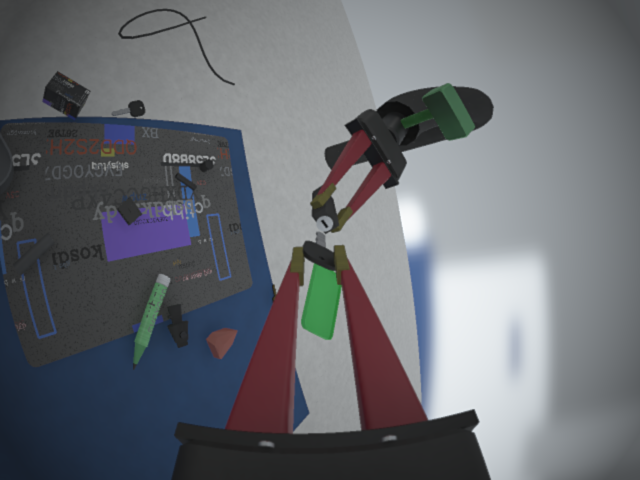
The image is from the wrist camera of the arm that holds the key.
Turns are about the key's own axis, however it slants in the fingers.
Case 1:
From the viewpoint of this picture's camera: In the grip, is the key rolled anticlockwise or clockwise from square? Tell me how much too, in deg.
clockwise, 30 deg

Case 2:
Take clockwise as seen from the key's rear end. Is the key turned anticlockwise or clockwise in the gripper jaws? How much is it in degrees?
clockwise, 30 deg

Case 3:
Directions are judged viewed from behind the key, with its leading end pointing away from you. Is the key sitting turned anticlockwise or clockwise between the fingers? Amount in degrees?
clockwise, 30 deg
